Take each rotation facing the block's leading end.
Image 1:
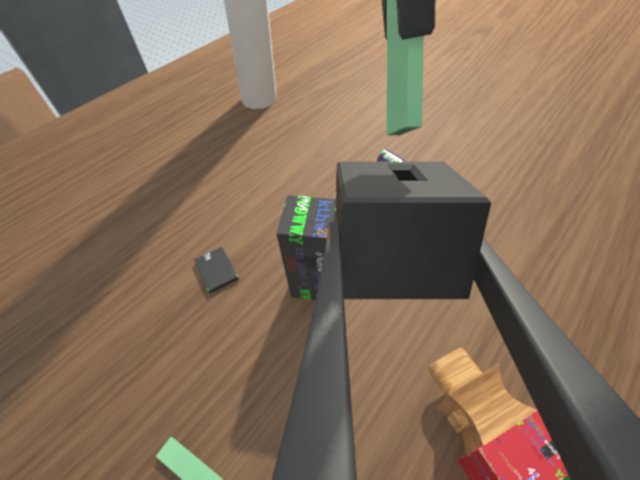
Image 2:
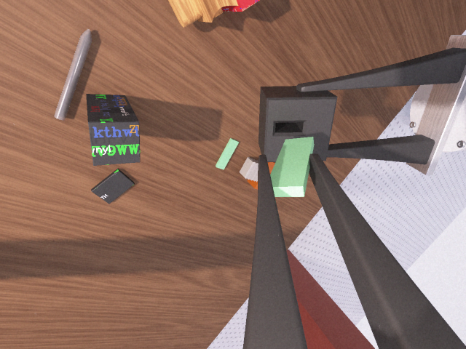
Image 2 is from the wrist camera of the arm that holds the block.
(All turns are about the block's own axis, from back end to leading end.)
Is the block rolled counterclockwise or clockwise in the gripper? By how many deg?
clockwise, 13°
